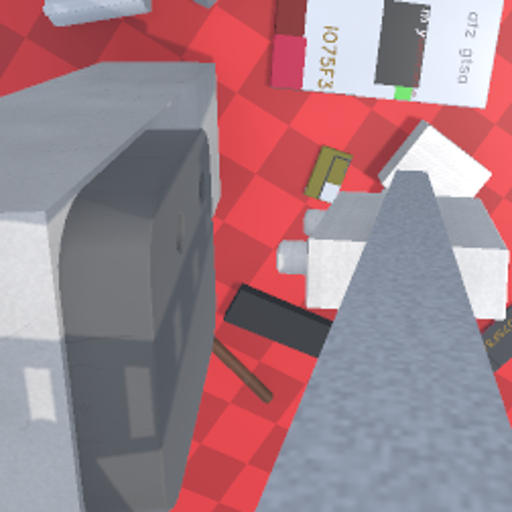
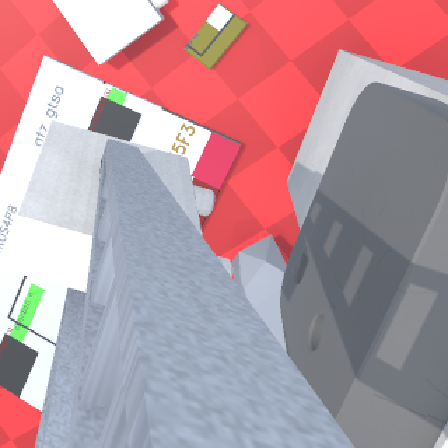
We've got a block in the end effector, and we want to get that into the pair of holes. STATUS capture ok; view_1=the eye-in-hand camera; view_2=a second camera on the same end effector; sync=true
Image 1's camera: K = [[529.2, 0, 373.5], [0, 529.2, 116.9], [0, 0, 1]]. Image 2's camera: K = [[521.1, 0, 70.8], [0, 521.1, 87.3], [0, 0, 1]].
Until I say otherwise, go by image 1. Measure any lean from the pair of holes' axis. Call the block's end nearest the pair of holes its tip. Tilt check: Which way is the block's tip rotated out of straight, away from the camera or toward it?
The tip is rotated 12.3° away from the camera.
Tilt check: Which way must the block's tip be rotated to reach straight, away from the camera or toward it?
The tip must be rotated 12.3° toward the camera.
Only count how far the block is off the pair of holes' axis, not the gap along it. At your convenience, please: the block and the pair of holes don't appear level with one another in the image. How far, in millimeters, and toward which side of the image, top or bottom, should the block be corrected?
Toward the top, 7.4 mm
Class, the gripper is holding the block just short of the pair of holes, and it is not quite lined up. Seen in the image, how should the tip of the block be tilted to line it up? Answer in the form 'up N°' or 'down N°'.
down 4.9°
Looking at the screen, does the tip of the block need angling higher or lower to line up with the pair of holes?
Lower
